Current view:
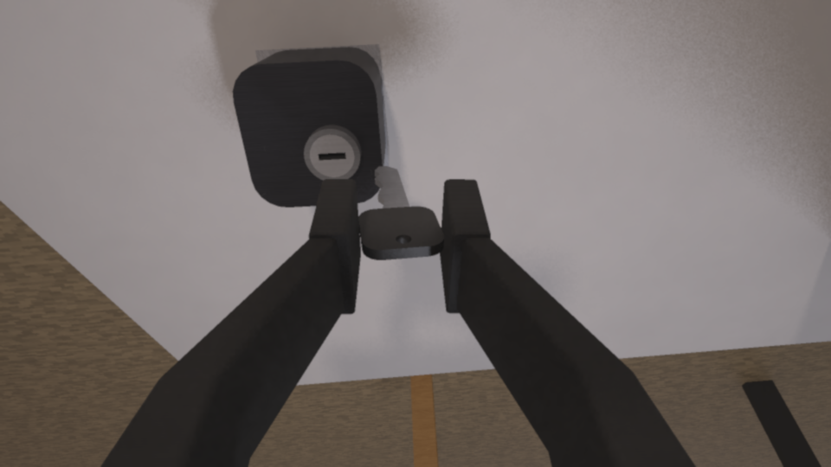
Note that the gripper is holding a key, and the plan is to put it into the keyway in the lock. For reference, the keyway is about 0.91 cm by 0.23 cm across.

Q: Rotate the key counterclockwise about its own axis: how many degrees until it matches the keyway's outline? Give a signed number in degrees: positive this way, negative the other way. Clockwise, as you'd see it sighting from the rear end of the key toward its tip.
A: 3

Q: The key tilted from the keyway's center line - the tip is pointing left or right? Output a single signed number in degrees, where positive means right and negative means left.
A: -9

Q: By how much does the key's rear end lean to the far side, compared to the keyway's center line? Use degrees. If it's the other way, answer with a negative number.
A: 1

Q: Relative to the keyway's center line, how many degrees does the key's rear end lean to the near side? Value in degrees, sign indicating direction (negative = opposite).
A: -1

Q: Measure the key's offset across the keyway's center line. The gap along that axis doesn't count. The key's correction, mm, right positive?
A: -17.4 mm

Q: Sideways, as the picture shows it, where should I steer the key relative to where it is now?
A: Further left

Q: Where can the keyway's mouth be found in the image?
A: (332, 156)

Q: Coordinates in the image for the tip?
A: (383, 169)

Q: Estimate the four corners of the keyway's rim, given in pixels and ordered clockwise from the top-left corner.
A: (318, 153), (345, 152), (346, 158), (319, 160)

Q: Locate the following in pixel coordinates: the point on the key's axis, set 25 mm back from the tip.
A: (392, 203)

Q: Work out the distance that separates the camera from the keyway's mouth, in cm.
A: 16.0 cm

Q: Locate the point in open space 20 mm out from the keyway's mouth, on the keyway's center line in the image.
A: (323, 178)

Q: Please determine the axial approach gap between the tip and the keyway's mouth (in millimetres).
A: 2.2

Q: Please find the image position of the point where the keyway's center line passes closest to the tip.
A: (331, 158)

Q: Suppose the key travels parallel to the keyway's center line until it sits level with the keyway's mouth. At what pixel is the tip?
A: (383, 166)

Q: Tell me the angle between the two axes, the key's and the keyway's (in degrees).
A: 9
